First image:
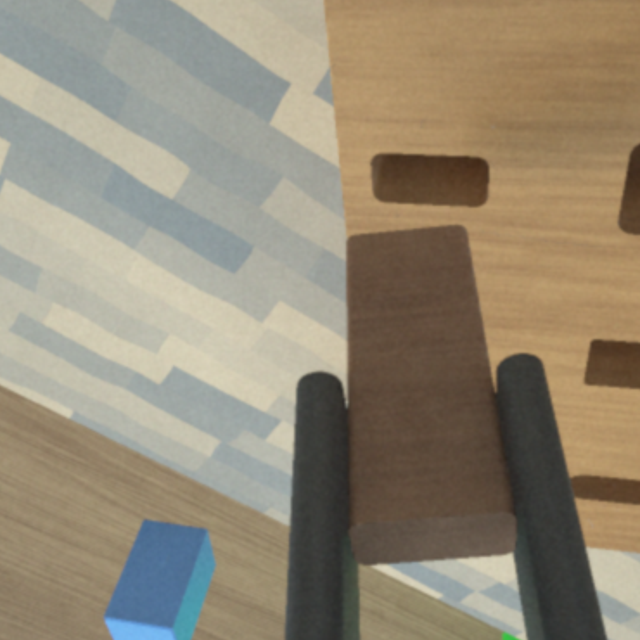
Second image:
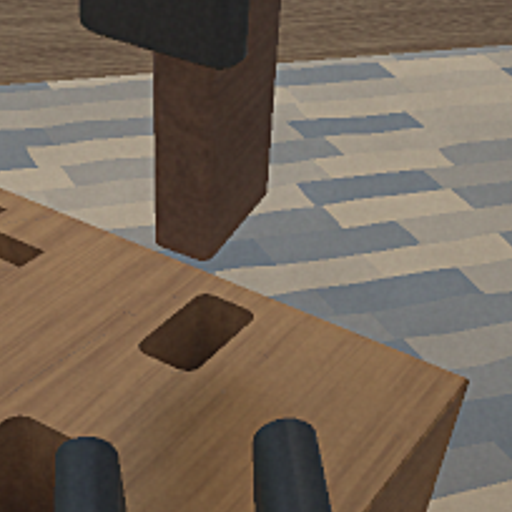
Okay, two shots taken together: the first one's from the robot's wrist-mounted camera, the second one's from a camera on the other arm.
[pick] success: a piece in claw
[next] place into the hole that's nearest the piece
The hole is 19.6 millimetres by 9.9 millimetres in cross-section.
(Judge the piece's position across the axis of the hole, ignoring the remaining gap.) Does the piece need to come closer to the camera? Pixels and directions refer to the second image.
Yes.
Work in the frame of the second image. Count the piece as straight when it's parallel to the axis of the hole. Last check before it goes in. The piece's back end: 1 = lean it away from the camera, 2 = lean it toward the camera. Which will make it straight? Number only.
1
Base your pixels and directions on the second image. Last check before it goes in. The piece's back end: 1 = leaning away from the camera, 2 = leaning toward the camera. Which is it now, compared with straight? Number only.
2
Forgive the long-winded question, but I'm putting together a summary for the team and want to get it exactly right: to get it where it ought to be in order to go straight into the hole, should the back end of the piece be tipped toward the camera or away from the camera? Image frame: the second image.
Away
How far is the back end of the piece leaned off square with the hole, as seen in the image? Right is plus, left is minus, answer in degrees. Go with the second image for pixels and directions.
-5°
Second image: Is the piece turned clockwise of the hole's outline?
No.
